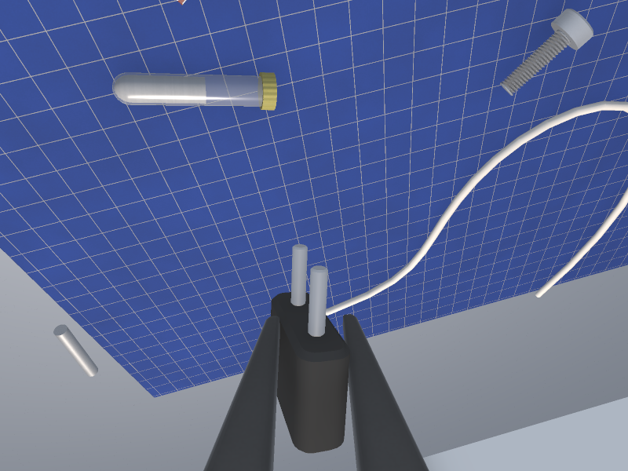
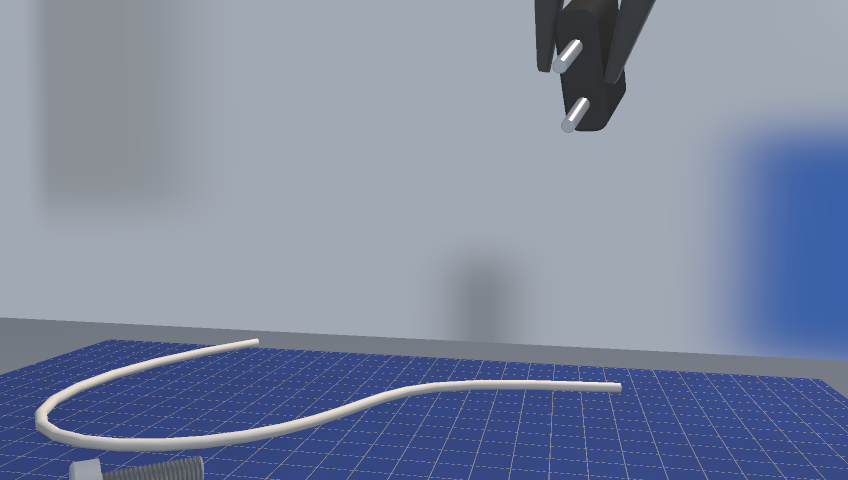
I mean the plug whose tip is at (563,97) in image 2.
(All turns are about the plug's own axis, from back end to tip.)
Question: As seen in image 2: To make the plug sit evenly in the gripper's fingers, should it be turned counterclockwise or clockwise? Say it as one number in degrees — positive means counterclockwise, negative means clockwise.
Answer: -15

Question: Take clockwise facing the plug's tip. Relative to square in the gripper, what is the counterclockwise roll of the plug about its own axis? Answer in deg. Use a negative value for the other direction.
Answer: 15

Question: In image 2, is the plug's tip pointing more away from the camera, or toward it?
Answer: toward

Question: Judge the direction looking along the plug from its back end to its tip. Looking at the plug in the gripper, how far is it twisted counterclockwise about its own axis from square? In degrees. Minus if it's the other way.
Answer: -15

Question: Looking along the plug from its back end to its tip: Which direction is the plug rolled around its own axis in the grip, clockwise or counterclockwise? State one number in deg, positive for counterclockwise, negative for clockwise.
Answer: -15
